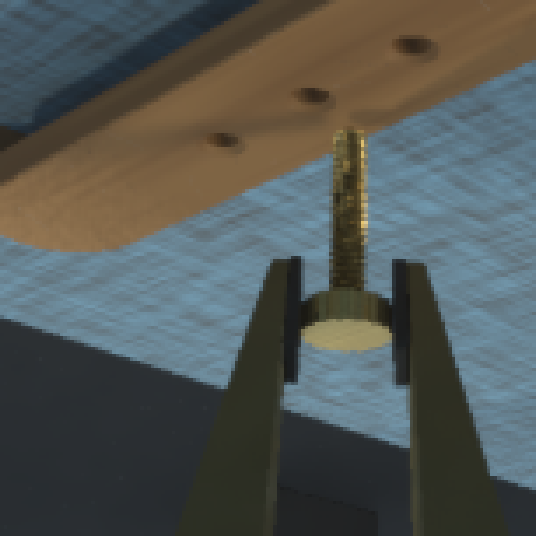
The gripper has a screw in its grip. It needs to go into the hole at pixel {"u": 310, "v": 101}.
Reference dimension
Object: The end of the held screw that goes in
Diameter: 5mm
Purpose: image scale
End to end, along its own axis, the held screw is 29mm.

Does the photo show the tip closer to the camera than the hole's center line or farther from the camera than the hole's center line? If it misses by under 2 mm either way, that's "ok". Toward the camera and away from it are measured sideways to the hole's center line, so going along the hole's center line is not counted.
Farther

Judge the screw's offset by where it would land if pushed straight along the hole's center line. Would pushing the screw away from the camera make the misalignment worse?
Yes

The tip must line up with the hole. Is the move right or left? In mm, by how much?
5.6 mm left

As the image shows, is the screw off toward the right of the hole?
Yes
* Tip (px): (349, 136)
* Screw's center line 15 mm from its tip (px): (348, 235)
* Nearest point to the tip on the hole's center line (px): (310, 120)
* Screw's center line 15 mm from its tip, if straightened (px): (348, 235)
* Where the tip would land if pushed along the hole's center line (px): (350, 117)
